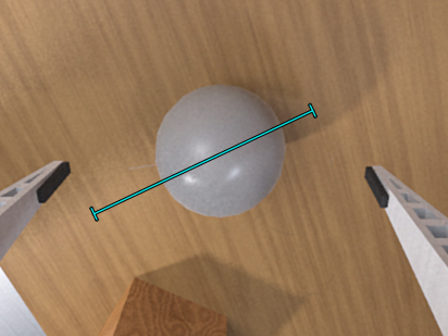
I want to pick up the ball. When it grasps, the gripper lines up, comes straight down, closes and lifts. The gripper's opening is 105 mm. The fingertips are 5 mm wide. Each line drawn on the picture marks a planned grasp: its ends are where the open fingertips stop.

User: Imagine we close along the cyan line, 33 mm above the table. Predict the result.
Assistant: It's held firmly, and lifts cleanly.
